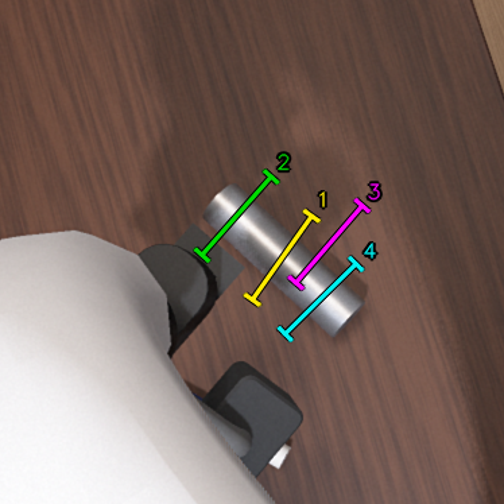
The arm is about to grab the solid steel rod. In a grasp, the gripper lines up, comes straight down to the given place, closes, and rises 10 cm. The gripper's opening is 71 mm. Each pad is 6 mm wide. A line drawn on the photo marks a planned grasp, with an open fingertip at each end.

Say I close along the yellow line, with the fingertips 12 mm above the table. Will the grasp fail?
No
